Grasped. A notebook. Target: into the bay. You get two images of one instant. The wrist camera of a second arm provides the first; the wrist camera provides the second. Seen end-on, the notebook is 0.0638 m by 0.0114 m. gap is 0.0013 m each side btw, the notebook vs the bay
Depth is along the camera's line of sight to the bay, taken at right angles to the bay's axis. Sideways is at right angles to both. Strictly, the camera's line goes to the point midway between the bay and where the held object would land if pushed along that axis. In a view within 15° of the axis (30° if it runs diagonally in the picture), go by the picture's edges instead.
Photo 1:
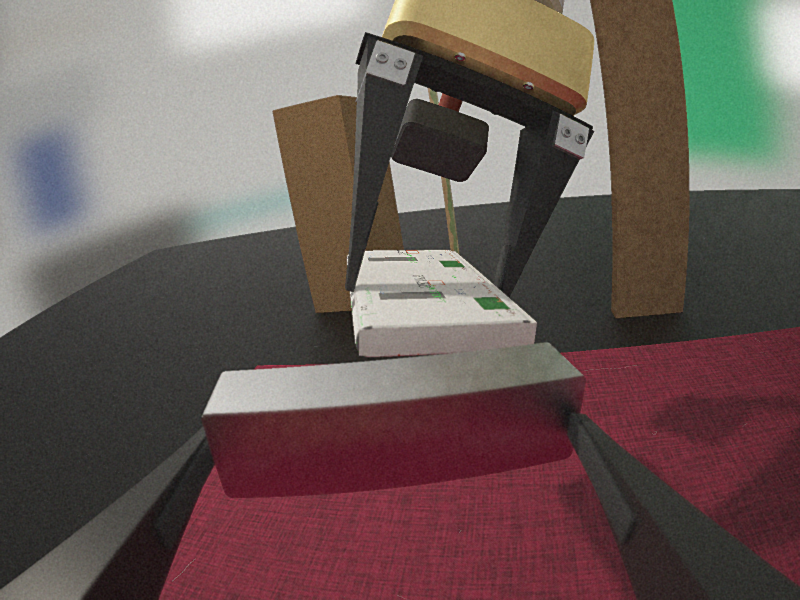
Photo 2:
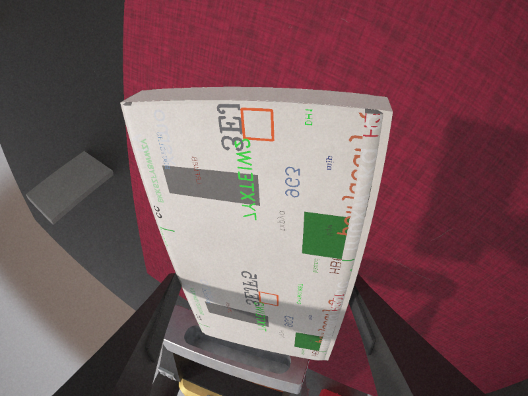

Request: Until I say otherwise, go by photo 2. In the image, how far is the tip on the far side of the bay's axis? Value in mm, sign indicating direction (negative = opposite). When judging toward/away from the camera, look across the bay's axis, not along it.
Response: -11.1
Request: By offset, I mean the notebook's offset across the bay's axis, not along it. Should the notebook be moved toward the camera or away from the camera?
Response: away from the camera
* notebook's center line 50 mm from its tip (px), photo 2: x=257, y=279
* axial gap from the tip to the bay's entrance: 29.3 mm
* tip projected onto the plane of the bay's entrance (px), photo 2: x=266, y=360
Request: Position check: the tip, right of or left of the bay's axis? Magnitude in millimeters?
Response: right, 16.2 mm
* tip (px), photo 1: x=450, y=339
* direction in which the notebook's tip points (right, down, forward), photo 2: [0.05, 0.81, 0.59]
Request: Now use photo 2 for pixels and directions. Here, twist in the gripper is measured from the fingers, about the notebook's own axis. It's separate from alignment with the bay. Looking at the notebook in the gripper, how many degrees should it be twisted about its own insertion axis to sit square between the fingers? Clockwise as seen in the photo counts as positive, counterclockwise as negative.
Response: -17°
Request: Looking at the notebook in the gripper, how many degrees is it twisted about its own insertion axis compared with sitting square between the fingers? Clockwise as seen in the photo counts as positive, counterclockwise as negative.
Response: 17°
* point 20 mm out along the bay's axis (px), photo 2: x=230, y=334
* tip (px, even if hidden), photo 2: x=264, y=339
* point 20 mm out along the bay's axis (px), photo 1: x=396, y=359
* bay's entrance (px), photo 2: x=235, y=349
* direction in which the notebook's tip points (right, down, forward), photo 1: [0.13, 0.31, -0.94]
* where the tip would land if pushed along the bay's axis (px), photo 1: x=475, y=380
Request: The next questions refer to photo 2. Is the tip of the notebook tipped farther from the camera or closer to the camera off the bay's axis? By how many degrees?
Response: 0°
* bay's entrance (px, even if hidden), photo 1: x=406, y=391
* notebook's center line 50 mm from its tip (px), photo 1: x=422, y=293
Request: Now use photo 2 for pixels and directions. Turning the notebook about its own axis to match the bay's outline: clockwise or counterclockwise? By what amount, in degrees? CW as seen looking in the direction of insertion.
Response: clockwise, 3°
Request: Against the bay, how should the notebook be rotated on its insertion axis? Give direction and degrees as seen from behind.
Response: Clockwise 3°
